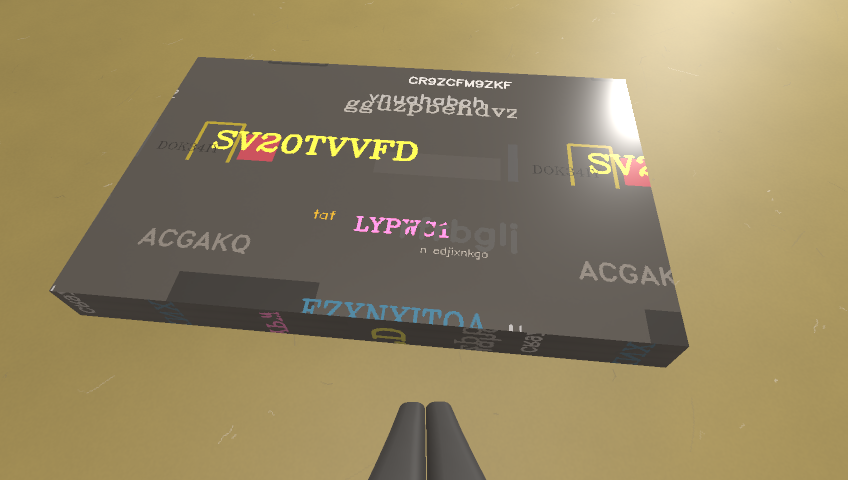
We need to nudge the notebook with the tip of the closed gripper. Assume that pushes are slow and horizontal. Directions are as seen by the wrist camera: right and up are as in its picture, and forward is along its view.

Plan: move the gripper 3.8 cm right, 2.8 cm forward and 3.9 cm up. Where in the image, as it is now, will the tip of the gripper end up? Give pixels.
(560, 236)

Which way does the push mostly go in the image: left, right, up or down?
up

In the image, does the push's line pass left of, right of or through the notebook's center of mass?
Right of it

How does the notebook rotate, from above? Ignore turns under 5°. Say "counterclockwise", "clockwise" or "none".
counterclockwise
